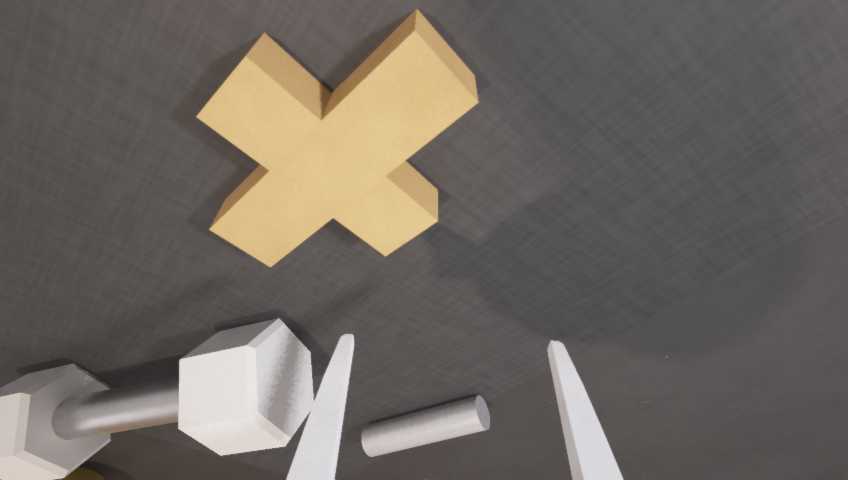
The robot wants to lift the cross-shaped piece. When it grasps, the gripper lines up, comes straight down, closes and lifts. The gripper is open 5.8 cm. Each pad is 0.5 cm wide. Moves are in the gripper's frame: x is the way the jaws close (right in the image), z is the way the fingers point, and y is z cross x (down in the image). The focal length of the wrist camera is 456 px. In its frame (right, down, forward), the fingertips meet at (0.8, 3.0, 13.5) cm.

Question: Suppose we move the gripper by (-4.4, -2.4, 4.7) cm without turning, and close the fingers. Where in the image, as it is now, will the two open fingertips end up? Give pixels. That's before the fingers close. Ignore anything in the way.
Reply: (234, 175) and (407, 180)

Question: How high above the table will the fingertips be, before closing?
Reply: 2.2 cm

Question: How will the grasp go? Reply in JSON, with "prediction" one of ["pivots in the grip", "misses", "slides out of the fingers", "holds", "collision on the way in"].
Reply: {"prediction": "misses"}

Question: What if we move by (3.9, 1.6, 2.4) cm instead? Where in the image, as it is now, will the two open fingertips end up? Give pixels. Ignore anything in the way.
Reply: (473, 311) and (634, 316)

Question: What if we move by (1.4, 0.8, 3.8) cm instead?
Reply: (407, 265) and (563, 270)

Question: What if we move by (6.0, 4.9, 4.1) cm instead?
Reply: (511, 328) and (644, 332)

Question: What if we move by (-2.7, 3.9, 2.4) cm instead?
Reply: (301, 342) and (449, 347)

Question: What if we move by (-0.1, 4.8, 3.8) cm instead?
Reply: (371, 329) and (506, 333)

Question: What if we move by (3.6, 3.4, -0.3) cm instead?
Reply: (466, 407) and (635, 412)

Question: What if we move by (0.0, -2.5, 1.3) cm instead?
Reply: (352, 247) and (559, 254)
